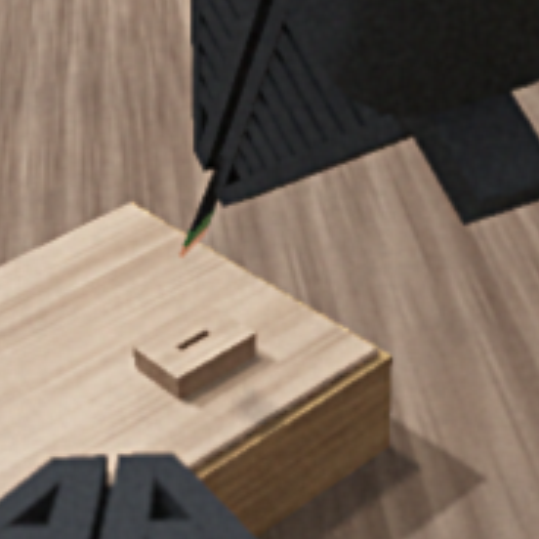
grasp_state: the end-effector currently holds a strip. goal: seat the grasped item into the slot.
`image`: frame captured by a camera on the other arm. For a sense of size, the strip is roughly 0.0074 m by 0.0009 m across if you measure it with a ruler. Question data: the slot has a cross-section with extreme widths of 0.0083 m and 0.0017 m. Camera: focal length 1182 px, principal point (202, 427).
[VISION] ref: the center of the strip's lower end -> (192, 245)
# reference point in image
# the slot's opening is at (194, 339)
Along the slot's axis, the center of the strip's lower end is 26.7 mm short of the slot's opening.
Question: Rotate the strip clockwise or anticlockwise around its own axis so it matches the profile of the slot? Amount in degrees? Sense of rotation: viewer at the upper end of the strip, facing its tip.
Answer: Unclear from this view: somewhere between 43° clockwise and 10° clockwise. I'd look again from closer, or from another side.
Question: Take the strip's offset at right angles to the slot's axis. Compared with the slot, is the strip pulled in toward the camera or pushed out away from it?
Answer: Pulled in
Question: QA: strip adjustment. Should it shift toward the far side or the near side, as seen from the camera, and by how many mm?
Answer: Far side, 4.1 mm
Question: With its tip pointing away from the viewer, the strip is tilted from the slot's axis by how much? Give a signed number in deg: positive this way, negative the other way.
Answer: 28
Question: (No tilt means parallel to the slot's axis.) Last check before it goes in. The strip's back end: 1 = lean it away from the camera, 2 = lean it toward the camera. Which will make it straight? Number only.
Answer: 1
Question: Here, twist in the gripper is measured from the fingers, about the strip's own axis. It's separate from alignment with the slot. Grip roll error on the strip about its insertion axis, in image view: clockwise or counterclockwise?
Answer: counterclockwise
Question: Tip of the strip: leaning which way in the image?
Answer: Left
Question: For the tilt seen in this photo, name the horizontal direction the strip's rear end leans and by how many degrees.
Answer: Right, 15°
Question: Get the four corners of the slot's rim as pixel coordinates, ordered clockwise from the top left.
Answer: (176, 346), (206, 329), (211, 333), (181, 349)
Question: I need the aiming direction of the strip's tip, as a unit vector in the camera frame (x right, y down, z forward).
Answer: [-0.21, 0.37, 0.91]
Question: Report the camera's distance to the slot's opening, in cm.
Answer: 25.9 cm
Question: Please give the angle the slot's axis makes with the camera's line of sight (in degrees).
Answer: 53
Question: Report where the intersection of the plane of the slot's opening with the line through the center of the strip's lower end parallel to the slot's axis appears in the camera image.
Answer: (202, 350)
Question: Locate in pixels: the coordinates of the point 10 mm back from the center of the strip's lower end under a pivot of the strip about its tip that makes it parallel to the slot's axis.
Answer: (187, 201)
